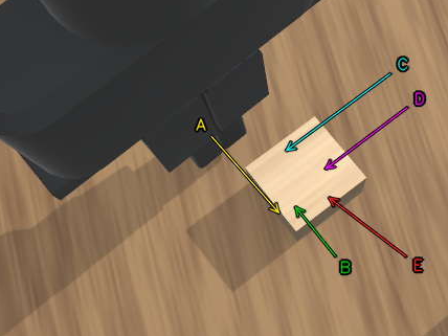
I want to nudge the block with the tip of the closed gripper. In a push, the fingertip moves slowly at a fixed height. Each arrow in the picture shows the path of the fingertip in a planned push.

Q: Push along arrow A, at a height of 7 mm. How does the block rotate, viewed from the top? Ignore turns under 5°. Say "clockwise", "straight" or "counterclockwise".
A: counterclockwise
